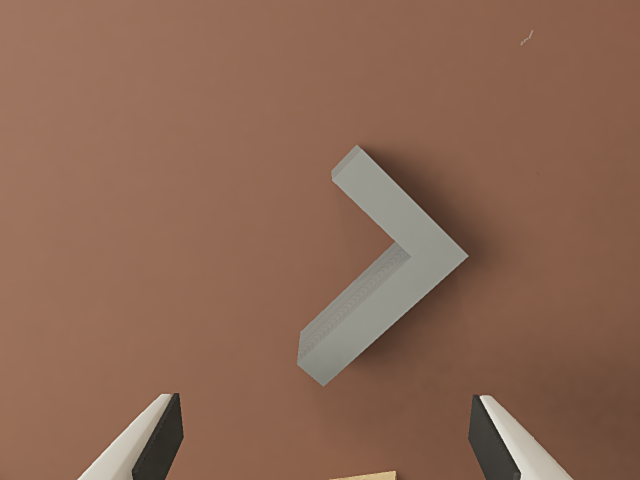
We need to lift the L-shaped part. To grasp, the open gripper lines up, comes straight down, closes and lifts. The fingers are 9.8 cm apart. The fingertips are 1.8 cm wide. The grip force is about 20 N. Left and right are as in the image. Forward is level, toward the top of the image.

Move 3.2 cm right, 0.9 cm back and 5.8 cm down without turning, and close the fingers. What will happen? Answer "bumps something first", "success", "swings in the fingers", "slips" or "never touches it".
success

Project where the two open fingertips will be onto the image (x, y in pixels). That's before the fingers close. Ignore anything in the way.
(289, 350) and (496, 351)

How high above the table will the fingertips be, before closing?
0.8 cm
